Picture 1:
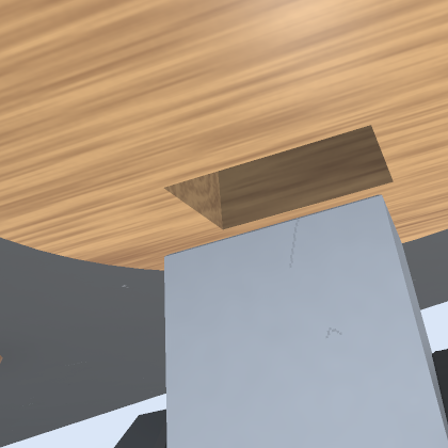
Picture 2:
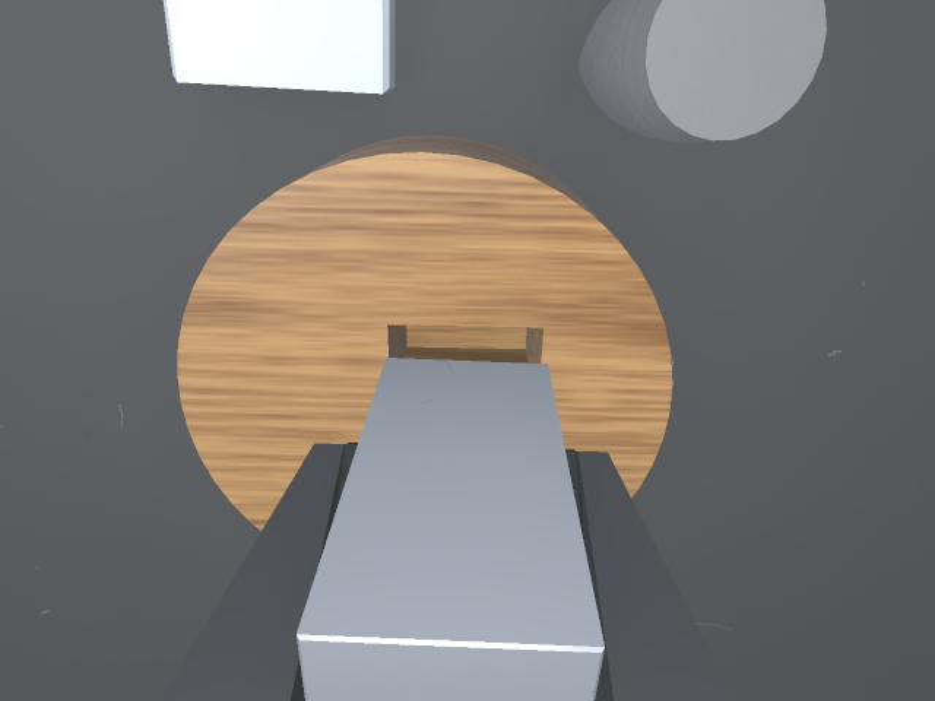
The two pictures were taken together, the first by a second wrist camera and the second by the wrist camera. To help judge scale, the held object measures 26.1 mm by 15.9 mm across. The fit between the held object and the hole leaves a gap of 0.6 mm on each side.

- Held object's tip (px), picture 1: [291, 247]
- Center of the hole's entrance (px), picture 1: [286, 184]
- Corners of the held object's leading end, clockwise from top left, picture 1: [164, 254], [381, 192], [401, 241], [223, 289]
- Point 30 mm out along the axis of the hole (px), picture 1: [325, 429]
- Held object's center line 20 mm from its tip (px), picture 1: [318, 423]
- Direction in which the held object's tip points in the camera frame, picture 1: [-0.17, -0.84, 0.52]
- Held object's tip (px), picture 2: [465, 402]
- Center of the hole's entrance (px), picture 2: [464, 370]
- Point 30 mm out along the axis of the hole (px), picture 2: [461, 467]
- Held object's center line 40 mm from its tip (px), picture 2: [454, 595]
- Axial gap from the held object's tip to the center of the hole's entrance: 9 mm
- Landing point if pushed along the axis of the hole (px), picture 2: [466, 377]
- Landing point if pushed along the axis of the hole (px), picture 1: [281, 181]
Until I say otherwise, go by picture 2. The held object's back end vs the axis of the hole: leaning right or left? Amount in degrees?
Left, 1°
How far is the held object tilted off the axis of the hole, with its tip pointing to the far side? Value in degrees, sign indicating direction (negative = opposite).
-2
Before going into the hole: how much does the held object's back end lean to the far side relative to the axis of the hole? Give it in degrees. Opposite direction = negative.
2
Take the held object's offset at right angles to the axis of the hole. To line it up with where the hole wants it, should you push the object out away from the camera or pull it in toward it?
Pull in
